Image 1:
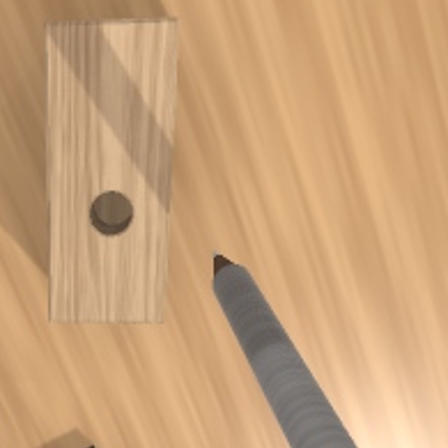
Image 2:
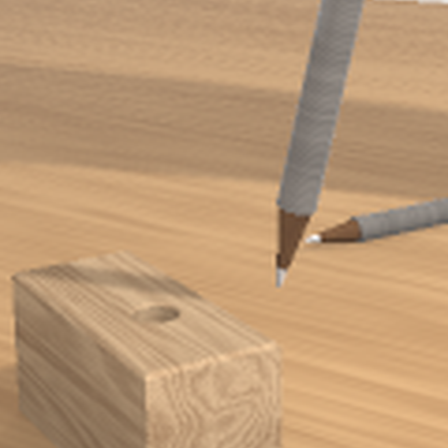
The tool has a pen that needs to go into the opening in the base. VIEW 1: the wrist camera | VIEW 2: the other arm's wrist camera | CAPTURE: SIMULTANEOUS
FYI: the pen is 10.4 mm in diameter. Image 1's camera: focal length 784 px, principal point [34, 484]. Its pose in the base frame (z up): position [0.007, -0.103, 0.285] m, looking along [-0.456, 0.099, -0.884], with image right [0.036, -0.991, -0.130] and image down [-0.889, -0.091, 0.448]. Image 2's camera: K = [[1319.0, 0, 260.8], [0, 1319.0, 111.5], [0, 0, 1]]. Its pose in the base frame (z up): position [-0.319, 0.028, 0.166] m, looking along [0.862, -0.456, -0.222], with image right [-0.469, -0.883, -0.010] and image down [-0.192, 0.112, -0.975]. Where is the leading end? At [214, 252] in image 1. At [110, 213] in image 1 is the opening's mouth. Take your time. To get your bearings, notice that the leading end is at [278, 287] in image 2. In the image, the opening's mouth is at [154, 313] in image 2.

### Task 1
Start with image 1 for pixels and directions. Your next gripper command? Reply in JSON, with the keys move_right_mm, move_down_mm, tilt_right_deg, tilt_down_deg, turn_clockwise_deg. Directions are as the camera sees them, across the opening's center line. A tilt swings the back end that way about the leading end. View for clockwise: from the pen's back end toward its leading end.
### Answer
{"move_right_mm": -30.8, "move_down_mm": -9.7, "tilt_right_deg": -8, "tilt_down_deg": -10, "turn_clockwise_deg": 0}
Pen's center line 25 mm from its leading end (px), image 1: [233, 286]
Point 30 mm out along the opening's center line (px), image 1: [105, 230]
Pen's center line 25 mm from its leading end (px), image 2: [298, 198]
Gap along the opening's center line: 4 mm
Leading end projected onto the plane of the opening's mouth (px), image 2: [278, 302]
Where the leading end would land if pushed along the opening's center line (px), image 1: [213, 250]
